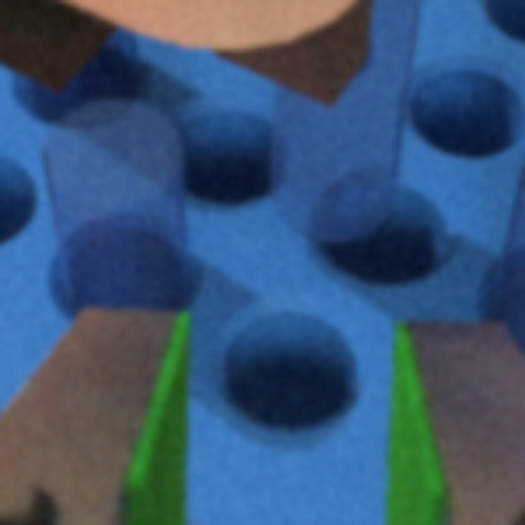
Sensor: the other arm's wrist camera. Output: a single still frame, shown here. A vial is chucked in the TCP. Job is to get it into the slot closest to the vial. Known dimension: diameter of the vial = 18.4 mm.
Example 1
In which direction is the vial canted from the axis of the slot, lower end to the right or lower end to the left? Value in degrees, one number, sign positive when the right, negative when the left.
0
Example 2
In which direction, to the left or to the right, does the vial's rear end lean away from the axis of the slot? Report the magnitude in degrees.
0 degrees
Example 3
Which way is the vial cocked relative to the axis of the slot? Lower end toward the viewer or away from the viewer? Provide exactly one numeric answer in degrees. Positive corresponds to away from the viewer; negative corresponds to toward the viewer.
0
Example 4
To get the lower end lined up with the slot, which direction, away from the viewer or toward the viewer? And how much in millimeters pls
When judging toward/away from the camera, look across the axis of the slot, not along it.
toward, 0.5 mm
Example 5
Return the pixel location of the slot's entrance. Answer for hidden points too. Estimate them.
(385, 225)
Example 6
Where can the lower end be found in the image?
(333, 195)
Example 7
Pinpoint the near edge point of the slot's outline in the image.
(381, 277)
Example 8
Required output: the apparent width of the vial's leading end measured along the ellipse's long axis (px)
111 px
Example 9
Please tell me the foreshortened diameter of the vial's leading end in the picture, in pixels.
88 px
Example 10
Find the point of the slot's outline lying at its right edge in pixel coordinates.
(448, 231)
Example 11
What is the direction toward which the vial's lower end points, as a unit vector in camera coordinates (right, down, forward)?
[-0.03, 0.61, 0.79]
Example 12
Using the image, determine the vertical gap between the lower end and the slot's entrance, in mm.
5.3 mm
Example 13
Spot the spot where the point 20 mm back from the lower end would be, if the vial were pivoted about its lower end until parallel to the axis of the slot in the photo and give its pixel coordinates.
(339, 108)
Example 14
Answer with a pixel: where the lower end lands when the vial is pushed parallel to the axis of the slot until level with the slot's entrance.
(331, 217)
